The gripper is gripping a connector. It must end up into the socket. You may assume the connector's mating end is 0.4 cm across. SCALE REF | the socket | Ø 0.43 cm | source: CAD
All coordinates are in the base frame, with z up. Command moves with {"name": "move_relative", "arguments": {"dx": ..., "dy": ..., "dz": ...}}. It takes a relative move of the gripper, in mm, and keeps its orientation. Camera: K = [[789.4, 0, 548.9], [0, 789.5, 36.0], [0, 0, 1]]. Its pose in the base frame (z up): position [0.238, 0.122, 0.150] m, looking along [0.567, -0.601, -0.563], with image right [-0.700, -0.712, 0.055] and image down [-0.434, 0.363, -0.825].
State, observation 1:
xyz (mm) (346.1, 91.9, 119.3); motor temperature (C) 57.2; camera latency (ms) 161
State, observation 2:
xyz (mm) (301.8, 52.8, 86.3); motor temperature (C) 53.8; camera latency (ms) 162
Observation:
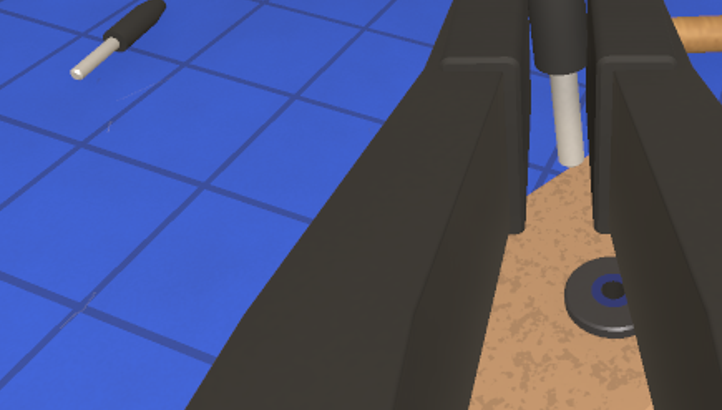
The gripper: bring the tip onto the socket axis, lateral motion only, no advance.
{"name": "move_relative", "arguments": {"dx": -2.1, "dy": -6.8, "dz": 0.3}}
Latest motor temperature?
53.8 C
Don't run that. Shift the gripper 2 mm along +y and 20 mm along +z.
{"name": "move_relative", "arguments": {"dx": 0.0, "dy": 2.0, "dz": 20.0}}
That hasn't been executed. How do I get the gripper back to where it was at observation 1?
{"name": "move_relative", "arguments": {"dx": 44.3, "dy": 39.1, "dz": 33.0}}
